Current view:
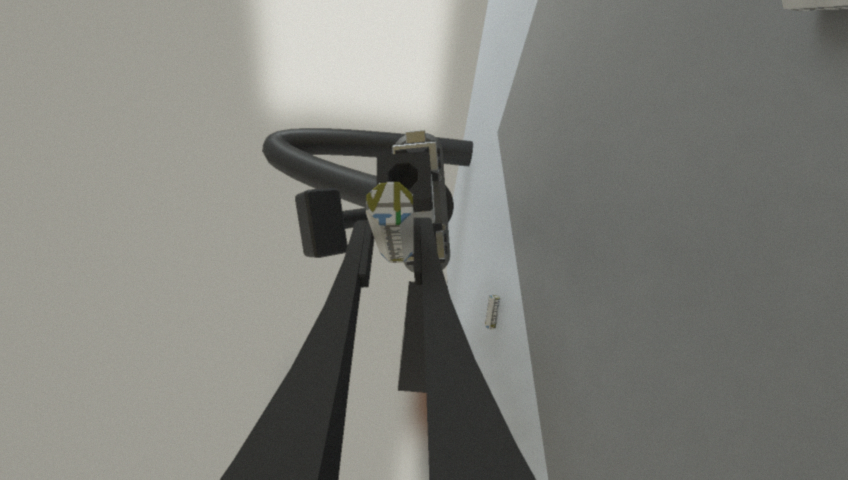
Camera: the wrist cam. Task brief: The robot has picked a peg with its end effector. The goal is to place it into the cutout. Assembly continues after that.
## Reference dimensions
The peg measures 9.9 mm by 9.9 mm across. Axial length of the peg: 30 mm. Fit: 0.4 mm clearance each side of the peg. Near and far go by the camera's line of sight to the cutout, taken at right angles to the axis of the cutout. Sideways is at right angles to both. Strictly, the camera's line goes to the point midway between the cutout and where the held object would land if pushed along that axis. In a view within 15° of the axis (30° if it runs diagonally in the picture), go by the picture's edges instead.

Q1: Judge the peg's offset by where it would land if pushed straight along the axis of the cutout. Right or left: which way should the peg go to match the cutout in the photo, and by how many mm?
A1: Right, 10.1 mm
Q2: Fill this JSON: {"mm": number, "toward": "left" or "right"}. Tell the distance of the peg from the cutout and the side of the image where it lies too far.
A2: {"mm": 10.1, "toward": "left"}
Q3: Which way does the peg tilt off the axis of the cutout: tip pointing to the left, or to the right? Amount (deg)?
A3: left, 6 deg
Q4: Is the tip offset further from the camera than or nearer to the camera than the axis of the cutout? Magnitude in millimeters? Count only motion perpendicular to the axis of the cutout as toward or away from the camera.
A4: nearer, 29.2 mm
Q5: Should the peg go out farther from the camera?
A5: Yes
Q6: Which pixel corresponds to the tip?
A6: [396, 247]
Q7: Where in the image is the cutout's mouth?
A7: [403, 176]
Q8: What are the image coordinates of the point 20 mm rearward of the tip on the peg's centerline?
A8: [392, 221]
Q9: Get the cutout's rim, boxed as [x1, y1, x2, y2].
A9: [388, 162, 418, 189]
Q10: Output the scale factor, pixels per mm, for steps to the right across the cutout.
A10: 2.8
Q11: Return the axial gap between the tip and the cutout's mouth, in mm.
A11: 12.3 mm
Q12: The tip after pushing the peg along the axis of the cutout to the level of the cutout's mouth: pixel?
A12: [402, 258]
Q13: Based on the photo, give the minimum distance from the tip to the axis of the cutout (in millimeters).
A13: 30.9 mm
